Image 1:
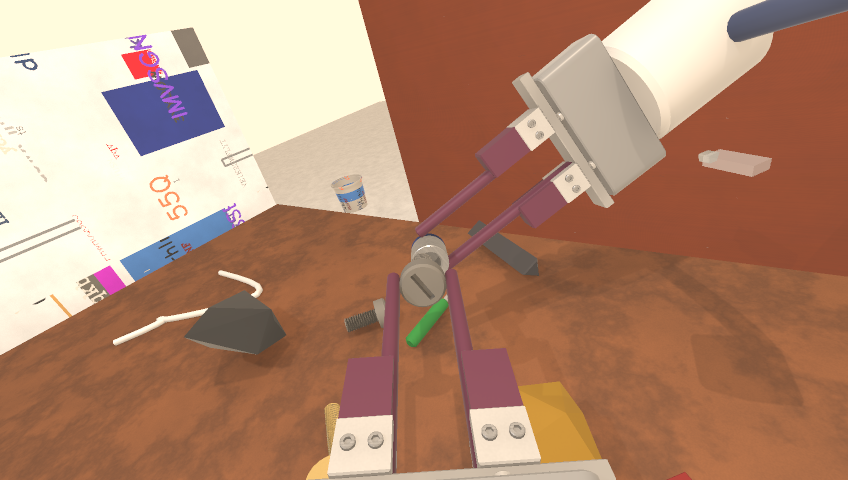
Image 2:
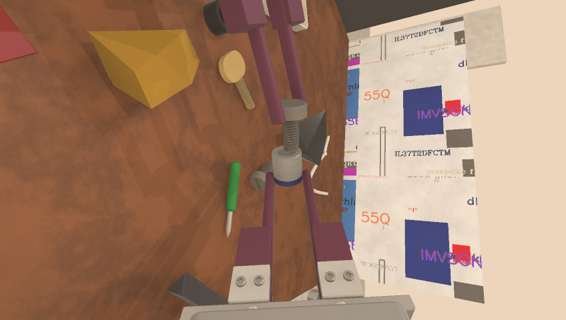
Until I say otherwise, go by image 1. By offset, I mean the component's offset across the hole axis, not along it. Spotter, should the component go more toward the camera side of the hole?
No
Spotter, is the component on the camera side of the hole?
Yes
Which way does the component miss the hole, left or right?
left
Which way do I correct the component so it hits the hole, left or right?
right
